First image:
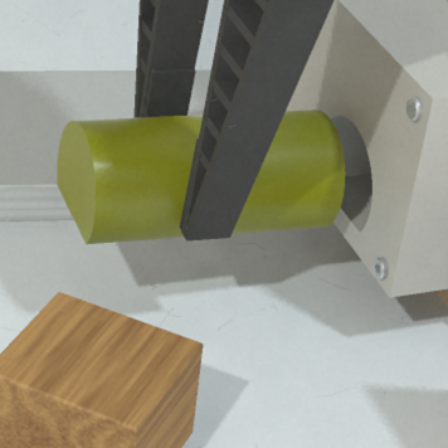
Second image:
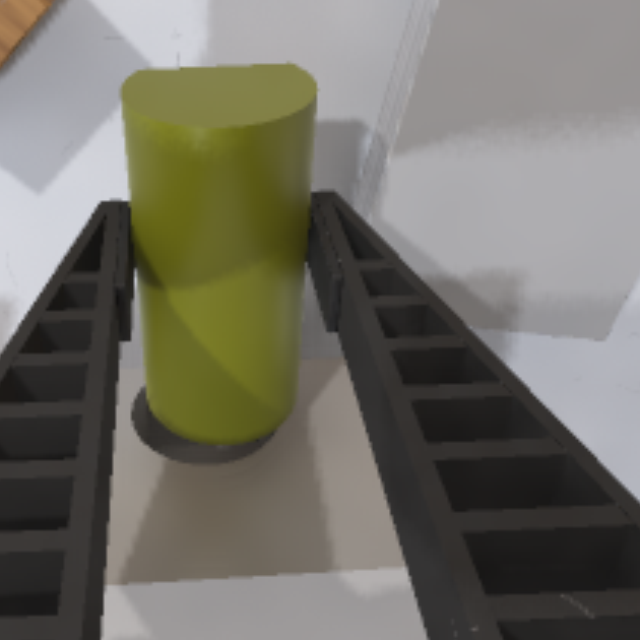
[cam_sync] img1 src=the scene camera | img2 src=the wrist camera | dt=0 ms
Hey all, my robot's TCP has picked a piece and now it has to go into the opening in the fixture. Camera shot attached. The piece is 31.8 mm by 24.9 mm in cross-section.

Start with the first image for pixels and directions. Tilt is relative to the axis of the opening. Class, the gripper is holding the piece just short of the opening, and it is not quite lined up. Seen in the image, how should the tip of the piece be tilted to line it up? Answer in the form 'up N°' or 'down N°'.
up 3°
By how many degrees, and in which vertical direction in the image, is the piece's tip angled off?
3° down
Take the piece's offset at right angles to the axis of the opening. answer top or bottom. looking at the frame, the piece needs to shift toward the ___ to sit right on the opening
bottom
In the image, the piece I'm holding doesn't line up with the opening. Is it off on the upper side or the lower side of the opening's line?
upper
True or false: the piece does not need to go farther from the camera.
True
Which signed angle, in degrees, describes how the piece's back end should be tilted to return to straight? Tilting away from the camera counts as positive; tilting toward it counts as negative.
+3°
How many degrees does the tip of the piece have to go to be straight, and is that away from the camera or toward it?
3°, toward the camera
